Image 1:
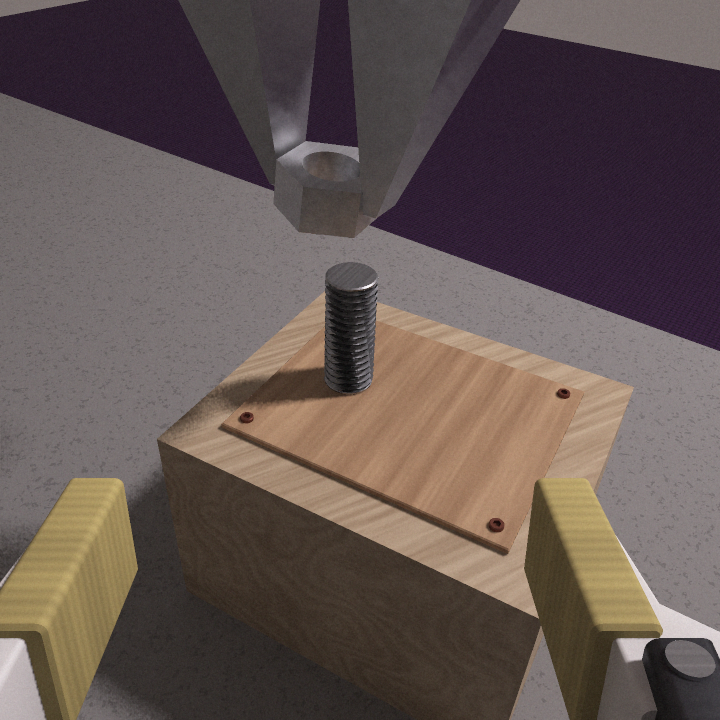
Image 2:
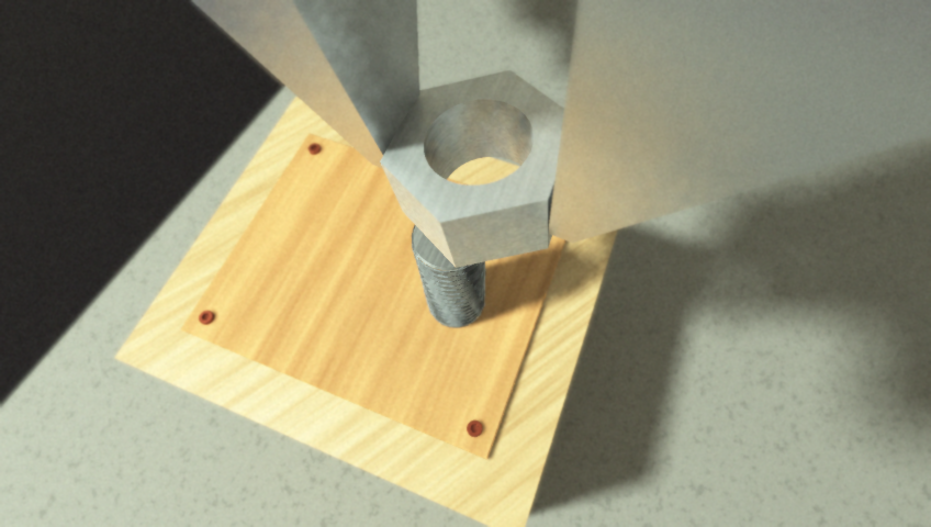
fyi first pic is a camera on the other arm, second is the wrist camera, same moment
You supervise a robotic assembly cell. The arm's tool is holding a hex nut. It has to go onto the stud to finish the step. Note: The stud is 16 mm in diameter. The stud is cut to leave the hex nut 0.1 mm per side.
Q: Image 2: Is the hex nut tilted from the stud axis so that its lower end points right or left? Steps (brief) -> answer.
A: Lower end at (487, 194)
10 mm back along its center line: (480, 156)
If it were straight, that would be at (488, 158)
The difference has a component of 7.6 px left
At about 6.56 px/mm, that's 7.6 / 6.56 = 1.2 mm
Its top leans asin(1.2 / 10) = 7° that way, so its lower end points right
Answer: right

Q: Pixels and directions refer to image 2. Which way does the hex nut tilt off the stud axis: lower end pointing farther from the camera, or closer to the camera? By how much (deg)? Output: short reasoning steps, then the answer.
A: If it were straight, the hex nut would be seen about 33° from end-on
It's seen about 36° from end-on
Its top leans 36 - 33 = 3° farther from the camera, so its lower end points closer to the camera
Answer: 3° closer

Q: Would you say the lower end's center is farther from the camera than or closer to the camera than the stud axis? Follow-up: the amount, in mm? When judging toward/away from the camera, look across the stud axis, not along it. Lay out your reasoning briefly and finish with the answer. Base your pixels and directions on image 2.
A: Image 2: lower end at (487, 194), stud at (448, 235)
Image 1: lower end at (326, 210), stud at (351, 274)
Let g be the gap along the axis, d the offset away from image 2's camera, and s the offset to the right in image 2
s ≈ 7.7 mm
In image 2 it looks 6.1 mm out along the axis: 0.47 g + 0.88 d - 0.07 s = 6.1
In image 1 it looks 17.4 mm out along the axis: 0.86 g - 0.52 d + 0.04 s = 17.4
Solving: g = 18.5 mm, d = -2.3 mm
Answer: 2.3 mm closer
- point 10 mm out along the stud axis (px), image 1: (352, 244)
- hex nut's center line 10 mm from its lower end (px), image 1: (330, 178)
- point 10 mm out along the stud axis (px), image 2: (445, 210)
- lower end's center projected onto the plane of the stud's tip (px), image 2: (486, 243)
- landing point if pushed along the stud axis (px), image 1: (326, 268)

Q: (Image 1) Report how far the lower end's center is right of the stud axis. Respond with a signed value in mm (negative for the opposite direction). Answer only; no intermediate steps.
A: -7.5

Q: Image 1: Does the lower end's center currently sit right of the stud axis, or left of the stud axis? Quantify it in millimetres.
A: 7.5 mm left
